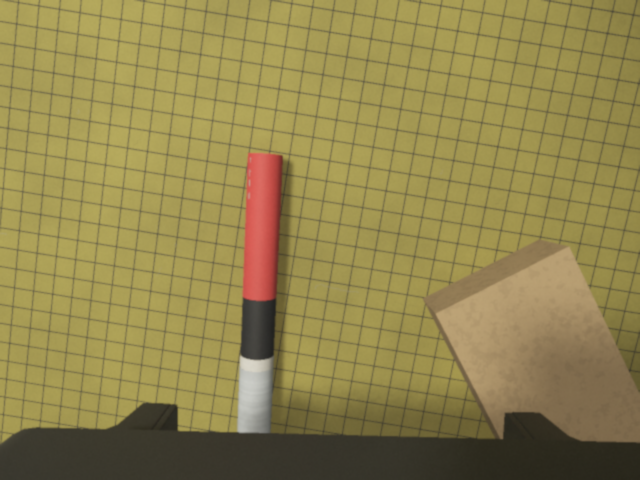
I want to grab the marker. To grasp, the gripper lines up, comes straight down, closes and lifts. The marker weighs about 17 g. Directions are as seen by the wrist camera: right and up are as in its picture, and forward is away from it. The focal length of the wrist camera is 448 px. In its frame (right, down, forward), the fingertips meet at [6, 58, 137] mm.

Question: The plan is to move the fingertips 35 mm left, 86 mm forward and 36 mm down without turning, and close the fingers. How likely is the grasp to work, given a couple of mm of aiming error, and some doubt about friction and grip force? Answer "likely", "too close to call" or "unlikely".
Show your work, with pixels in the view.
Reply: Open fingertips: [163, 427] and [361, 432]
Their height above the table: 5 mm
Way in: clear.
The fingers overlap it by 12 mm from their tips.
Width at the pads: 15 mm
Once gripped, the pads press on it head-on.
Weight: about 17 g
Center of mass: [259, 305], 65 mm horizontally from the middle of where it's gripped
The pads can hold that.
Answer: likely
